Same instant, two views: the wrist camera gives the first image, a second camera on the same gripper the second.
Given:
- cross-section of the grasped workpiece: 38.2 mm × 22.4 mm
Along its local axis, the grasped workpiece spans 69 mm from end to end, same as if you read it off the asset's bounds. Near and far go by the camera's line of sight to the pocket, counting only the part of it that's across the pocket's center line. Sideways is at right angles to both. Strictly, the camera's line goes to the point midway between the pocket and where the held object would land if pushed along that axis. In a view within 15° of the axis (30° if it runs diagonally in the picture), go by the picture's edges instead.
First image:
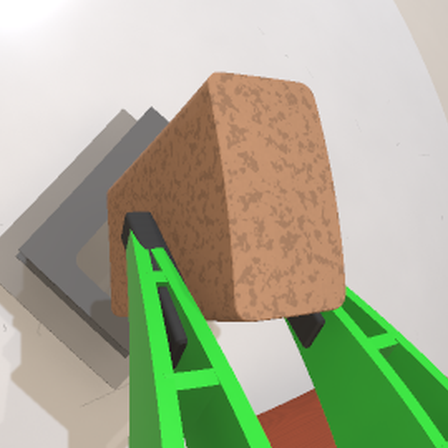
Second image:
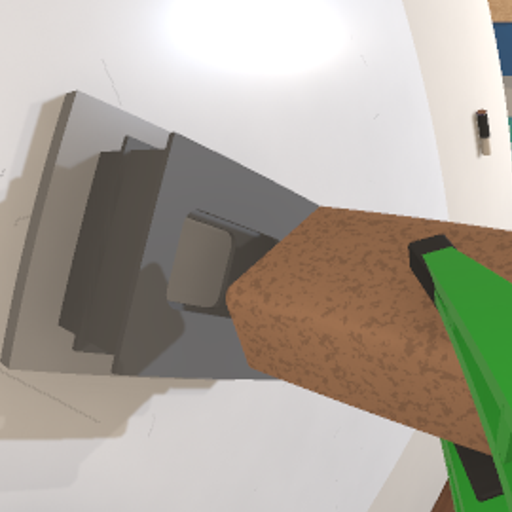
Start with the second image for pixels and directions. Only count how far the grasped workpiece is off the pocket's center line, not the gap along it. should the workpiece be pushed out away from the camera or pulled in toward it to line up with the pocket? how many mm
pushed out away from the camera, 8.5 mm

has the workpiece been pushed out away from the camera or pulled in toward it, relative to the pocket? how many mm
pulled in toward the camera, 8.5 mm

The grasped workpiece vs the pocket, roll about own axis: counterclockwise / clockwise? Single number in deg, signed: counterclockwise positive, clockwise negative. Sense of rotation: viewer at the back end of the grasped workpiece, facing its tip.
43.9
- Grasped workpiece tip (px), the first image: (145, 249)
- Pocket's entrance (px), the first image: (135, 242)
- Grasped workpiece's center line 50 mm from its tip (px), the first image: (229, 214)
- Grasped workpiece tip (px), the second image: (289, 284)
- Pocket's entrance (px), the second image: (230, 271)
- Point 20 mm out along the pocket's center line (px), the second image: (288, 284)
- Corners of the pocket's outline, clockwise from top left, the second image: (187, 205), (285, 242), (264, 324), (162, 307)
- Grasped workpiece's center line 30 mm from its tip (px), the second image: (409, 311)
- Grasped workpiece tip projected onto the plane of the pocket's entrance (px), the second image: (209, 265)
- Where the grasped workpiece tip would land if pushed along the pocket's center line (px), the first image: (121, 259)
